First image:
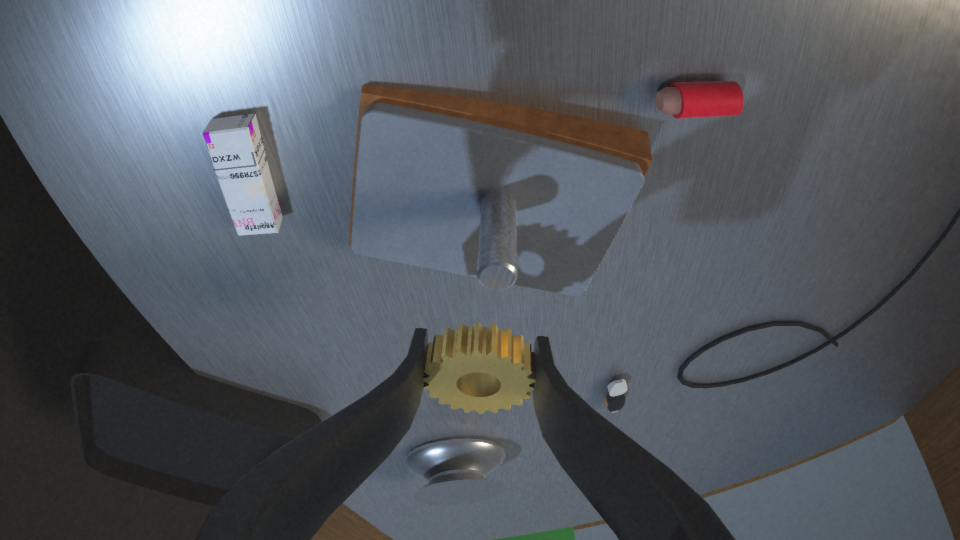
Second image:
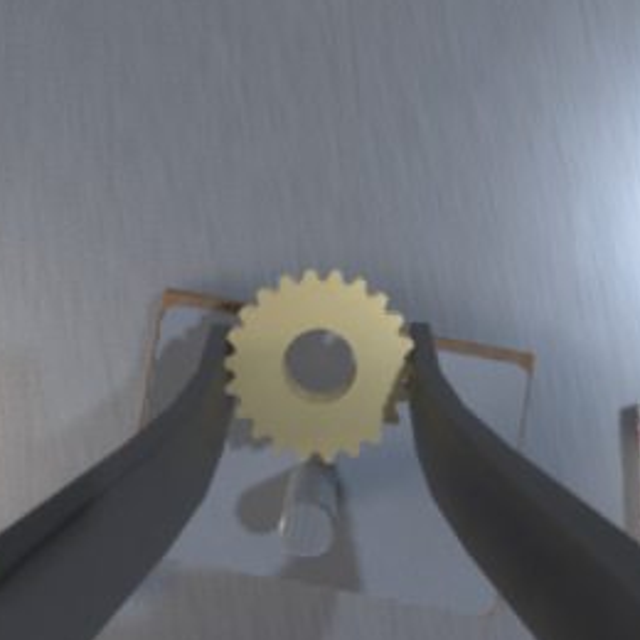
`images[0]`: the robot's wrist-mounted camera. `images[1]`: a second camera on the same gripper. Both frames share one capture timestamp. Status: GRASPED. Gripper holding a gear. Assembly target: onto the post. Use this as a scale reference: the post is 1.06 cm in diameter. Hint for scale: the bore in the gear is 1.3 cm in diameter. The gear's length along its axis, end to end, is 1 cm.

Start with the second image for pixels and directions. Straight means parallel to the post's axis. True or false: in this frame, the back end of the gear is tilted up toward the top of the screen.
False
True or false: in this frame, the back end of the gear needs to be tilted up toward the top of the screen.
True
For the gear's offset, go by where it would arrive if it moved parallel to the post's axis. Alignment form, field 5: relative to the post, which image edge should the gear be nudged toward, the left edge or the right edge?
Left edge
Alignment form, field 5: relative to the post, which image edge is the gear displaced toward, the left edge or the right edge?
Right edge
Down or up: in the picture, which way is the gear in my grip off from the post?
up
